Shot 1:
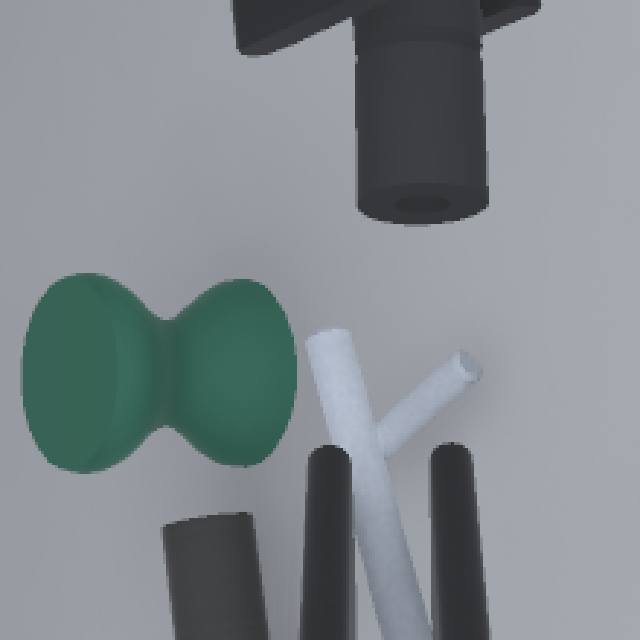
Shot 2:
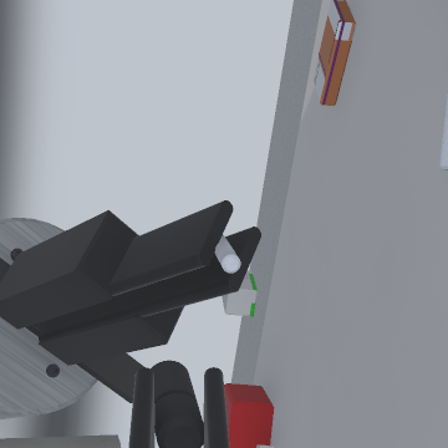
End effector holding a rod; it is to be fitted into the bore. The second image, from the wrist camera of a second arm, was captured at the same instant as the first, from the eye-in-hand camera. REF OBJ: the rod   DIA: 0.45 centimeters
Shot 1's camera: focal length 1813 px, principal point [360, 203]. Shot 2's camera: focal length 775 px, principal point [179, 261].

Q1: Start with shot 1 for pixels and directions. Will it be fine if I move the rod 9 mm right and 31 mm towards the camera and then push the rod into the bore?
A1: No. Swing the rod's back end 14 deg left and 6 deg away from the camera, pivoting on its tip. Then make that move, and guide it straight in.
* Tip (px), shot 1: [326, 332]
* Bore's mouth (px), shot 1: [422, 204]
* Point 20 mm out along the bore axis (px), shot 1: [429, 446]
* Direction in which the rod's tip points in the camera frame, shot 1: [-0.25, -0.88, 0.41]
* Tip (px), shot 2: [231, 264]
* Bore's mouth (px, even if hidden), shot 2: [167, 379]
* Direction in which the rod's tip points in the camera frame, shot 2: [0.05, 0.19, -0.98]
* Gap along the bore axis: 3 mm
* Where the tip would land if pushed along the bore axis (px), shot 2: [233, 269]
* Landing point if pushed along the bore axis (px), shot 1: [326, 307]
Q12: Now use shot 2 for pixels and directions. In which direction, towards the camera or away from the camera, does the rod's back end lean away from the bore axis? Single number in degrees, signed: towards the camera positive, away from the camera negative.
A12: -15
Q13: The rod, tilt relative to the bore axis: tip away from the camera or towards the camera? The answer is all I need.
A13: Towards
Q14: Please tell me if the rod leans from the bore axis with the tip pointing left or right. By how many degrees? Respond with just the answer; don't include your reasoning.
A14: Left, 1 deg
